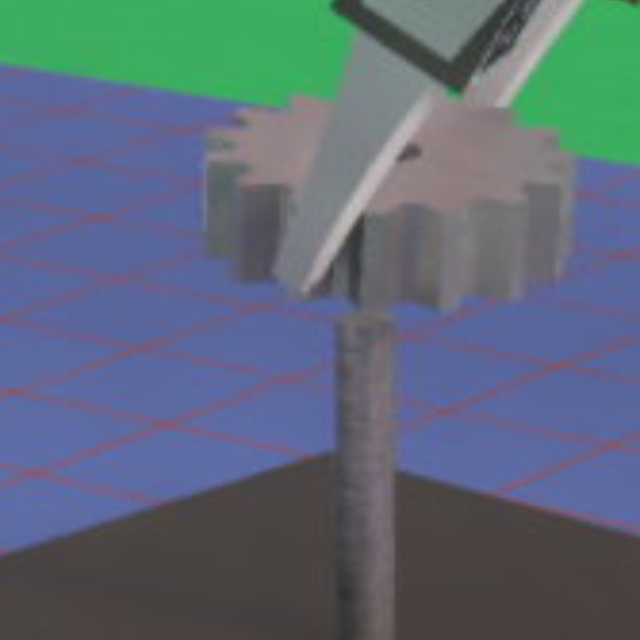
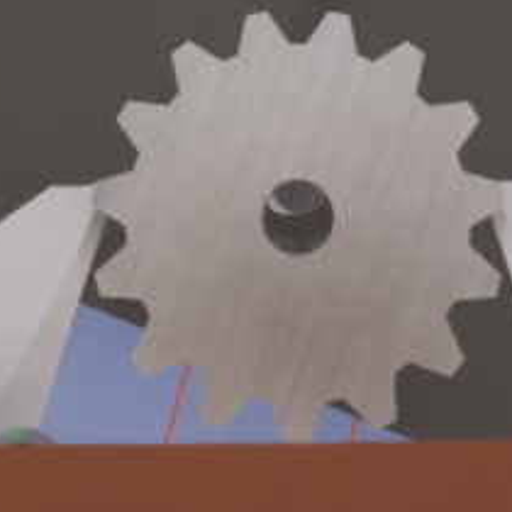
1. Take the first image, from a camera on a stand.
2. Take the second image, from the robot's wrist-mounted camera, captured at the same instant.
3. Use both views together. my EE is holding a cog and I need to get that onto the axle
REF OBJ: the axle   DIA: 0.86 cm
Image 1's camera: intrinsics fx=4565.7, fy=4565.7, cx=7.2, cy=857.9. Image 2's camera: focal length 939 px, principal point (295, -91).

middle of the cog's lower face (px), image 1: (384, 246)
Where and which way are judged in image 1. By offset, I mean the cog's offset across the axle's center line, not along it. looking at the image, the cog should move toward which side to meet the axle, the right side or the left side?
the left side
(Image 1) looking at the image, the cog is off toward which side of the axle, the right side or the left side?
the right side
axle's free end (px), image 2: (300, 184)
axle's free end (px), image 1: (364, 317)
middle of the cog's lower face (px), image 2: (298, 207)
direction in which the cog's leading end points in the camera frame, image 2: [0.01, 0.22, 0.97]
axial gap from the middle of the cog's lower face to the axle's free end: 11 mm
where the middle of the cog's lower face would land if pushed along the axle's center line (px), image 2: (293, 207)
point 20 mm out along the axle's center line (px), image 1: (364, 179)
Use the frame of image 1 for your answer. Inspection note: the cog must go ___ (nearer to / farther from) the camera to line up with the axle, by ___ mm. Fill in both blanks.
Farther from, 2 mm
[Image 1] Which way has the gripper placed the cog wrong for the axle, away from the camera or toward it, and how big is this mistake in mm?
Toward the camera, 2 mm.
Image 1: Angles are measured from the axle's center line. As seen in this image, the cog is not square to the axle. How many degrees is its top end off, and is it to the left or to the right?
3 degrees, to the right
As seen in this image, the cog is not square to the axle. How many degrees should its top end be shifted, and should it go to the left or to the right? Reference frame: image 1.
3 degrees, to the left
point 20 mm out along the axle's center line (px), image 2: (309, 180)
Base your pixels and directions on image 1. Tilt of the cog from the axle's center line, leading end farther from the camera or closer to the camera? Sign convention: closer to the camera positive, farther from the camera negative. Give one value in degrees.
-6
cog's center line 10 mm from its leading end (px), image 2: (297, 213)
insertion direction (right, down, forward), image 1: [0.03, 0.93, 0.38]
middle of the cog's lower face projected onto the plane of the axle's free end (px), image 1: (384, 321)
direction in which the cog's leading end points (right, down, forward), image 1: [-0.02, 0.88, 0.47]
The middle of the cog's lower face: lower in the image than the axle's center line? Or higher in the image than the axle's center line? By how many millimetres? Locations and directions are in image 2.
lower, 3 mm
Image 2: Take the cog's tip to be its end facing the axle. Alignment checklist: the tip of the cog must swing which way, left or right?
left
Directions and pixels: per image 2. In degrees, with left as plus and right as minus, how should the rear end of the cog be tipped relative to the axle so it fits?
-4°
